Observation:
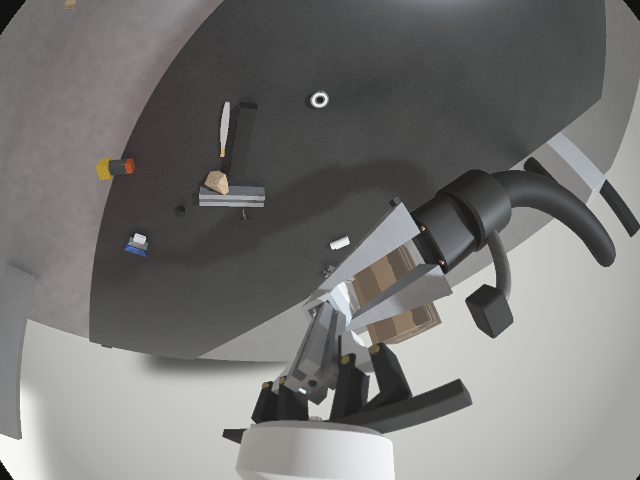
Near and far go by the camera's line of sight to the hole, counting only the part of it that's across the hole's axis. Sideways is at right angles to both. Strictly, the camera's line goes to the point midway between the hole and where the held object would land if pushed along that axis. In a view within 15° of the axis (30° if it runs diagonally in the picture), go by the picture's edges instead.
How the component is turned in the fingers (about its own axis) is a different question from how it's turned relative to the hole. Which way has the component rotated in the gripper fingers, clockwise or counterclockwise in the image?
Counterclockwise
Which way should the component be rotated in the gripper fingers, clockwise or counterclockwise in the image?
Clockwise
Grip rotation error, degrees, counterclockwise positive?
+22°
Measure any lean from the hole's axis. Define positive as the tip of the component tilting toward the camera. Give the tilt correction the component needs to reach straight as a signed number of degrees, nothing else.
12
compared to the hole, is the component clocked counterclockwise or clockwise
counterclockwise
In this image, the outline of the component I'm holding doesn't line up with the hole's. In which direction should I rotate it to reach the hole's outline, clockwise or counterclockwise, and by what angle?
Clockwise, 22°.
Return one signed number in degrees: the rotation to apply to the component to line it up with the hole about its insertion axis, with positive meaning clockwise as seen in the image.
22
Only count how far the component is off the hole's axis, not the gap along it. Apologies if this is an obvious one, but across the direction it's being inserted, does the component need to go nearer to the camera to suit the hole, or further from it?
further
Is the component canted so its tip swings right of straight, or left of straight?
Left
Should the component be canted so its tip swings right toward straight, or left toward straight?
Right
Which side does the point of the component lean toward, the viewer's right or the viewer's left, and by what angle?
The viewer's left, 7°
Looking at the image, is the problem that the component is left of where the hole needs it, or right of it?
It's right of it.
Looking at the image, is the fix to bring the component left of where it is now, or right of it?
The fix is to bring it left.
